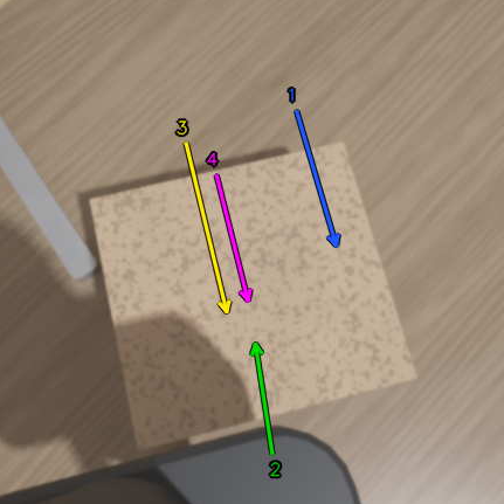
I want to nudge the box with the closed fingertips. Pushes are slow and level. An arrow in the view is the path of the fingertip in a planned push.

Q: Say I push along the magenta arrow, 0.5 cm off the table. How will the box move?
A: It slides along with almost no turn.
